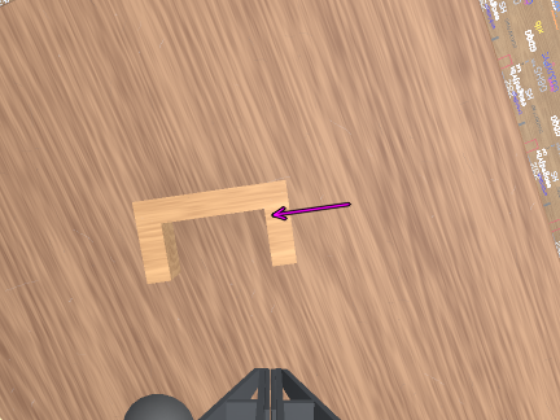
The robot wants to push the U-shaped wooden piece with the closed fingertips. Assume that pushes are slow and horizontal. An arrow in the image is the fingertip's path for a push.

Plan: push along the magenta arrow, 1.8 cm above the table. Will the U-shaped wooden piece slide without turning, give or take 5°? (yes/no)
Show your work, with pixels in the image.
The push goes from (348, 204) to (274, 214).
In the image, it goes mostly left.
The center of mass is at (216, 220).
The push's line passes through the center of mass.
Pushing left, through the center of mass, slides it with almost no turn.
Answer: yes
